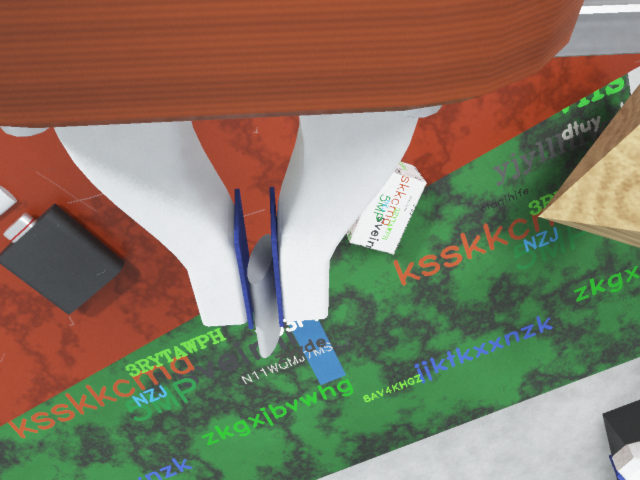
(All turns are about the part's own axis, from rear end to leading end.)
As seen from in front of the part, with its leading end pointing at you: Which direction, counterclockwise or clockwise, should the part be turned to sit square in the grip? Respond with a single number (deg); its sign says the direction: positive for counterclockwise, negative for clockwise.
-15
